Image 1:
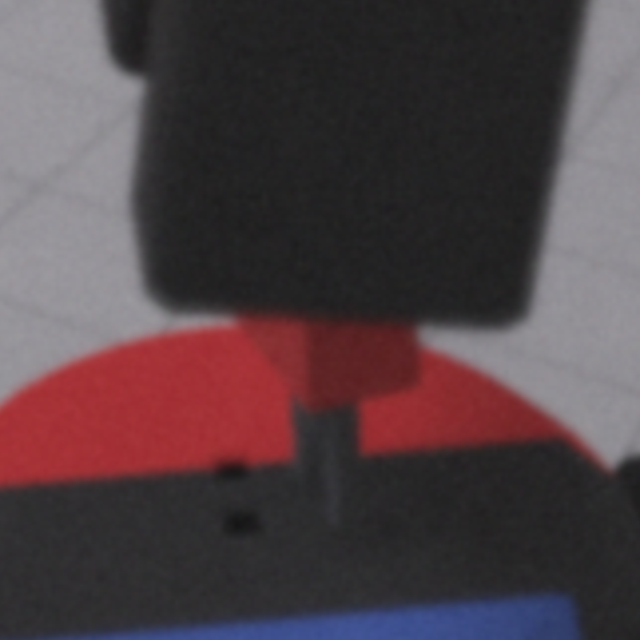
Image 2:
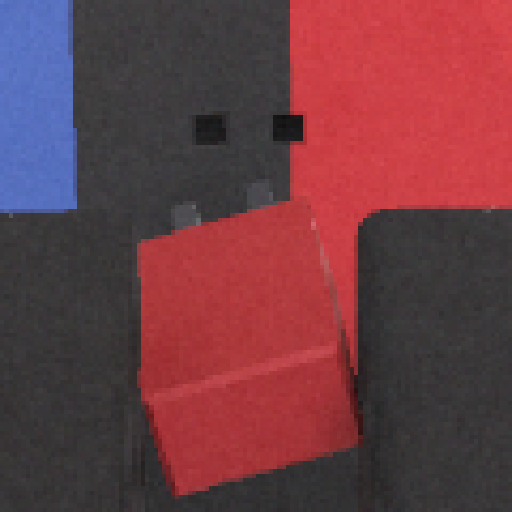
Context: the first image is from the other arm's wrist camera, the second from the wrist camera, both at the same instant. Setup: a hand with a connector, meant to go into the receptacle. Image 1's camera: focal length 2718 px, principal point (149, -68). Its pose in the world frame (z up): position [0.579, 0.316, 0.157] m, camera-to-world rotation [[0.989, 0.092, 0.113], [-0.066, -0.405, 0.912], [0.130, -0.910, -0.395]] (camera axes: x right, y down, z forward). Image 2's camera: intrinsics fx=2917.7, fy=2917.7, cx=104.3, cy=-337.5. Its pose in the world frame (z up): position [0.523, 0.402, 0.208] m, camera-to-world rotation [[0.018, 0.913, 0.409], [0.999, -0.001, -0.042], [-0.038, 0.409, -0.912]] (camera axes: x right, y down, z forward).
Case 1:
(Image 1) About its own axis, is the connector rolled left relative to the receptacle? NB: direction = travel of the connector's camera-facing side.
no
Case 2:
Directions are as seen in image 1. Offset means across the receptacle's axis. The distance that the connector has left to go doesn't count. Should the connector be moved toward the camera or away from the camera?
away from the camera
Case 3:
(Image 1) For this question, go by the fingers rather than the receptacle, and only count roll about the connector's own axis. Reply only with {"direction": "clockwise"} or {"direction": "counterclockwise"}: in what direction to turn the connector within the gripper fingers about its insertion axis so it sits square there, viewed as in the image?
{"direction": "clockwise"}
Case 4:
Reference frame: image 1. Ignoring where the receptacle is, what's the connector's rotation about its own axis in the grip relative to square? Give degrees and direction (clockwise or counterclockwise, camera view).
15.0° counterclockwise
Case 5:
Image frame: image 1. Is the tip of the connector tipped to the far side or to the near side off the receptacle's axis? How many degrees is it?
3.6° to the near side
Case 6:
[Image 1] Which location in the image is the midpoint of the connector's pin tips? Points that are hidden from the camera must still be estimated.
(328, 497)
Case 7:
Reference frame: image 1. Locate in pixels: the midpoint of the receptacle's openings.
(238, 493)
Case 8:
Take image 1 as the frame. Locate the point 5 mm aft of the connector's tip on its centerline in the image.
(323, 384)
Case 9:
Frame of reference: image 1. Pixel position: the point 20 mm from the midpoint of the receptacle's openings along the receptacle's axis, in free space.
(219, 32)
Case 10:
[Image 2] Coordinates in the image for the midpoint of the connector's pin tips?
(223, 203)
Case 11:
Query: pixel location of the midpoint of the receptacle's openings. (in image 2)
(249, 131)
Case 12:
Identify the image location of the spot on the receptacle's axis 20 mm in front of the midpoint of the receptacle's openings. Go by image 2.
(252, 337)
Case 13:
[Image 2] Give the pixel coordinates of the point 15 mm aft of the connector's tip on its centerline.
(246, 358)
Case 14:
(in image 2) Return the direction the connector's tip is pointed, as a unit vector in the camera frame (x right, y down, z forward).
[-0.02, -0.24, 0.97]
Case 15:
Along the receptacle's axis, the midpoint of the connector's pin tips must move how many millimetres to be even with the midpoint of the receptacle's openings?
0.3 mm
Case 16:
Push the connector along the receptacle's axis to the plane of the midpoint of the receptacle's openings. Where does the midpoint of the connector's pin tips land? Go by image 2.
(223, 200)
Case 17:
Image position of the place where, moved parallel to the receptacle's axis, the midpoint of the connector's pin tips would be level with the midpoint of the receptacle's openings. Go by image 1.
(328, 504)
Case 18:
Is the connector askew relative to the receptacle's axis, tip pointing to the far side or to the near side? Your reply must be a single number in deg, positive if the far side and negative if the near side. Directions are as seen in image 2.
0.2
